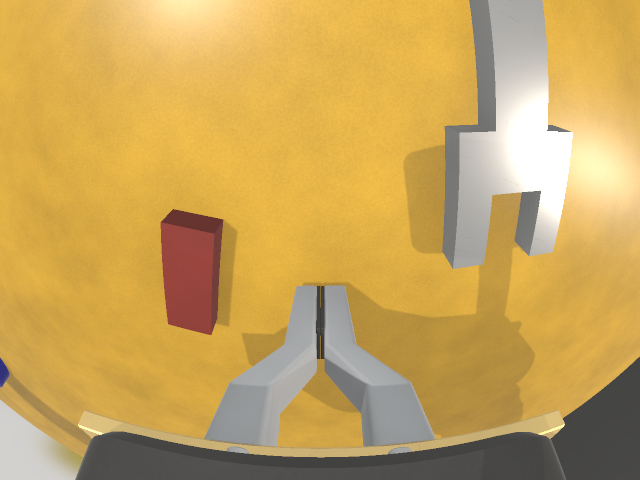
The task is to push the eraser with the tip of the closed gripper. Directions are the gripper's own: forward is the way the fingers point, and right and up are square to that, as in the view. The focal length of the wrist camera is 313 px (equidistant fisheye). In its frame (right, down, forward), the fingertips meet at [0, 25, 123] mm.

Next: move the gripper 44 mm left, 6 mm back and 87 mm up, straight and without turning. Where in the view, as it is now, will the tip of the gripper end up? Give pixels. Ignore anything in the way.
[164, 77]

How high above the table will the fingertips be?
13 mm

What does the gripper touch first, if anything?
Nothing
